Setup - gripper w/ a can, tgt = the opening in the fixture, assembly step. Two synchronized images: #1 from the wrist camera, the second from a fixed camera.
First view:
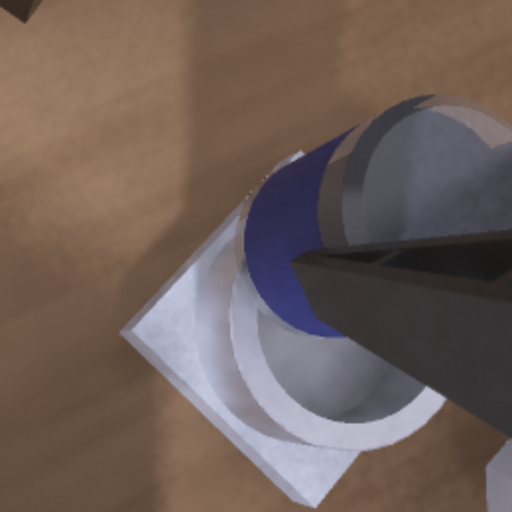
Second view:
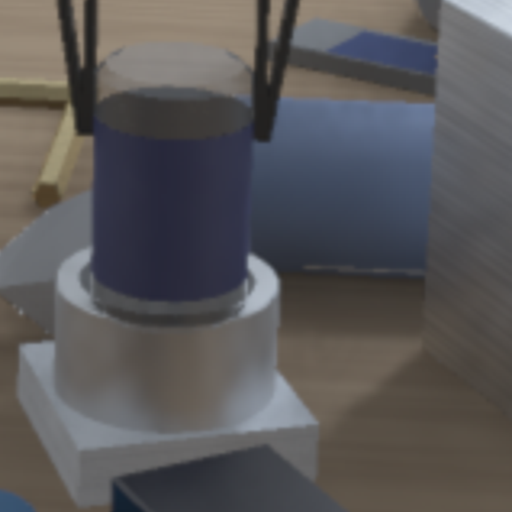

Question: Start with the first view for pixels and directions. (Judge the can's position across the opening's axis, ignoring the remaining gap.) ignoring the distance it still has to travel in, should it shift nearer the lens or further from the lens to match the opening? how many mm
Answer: further from the lens, 4 mm
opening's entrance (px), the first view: (354, 319)
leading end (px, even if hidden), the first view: (315, 250)
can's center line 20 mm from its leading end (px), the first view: (363, 235)
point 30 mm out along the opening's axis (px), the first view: (437, 308)
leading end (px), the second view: (168, 306)
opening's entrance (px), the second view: (167, 278)
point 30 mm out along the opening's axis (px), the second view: (171, 135)
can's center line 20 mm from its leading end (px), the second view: (171, 208)
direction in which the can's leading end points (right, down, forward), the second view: [-0.02, 0.97, 0.24]
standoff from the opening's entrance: 0 mm
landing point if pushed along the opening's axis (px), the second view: (168, 306)
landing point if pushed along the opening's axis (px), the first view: (315, 250)
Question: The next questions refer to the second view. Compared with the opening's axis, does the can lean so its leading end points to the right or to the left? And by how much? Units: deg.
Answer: 0.0°
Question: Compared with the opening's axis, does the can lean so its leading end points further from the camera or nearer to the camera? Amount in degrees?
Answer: 0.0°
